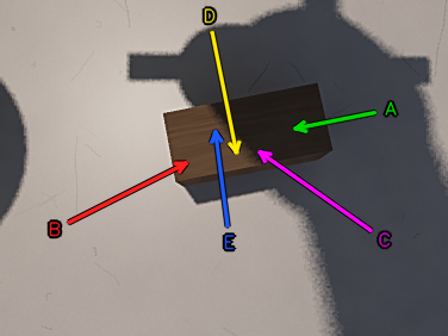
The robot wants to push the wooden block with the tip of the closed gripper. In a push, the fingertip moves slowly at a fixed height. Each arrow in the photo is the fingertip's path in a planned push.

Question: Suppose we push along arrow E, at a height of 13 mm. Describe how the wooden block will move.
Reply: It slides, and turns clockwise by about 25° (seen from above).
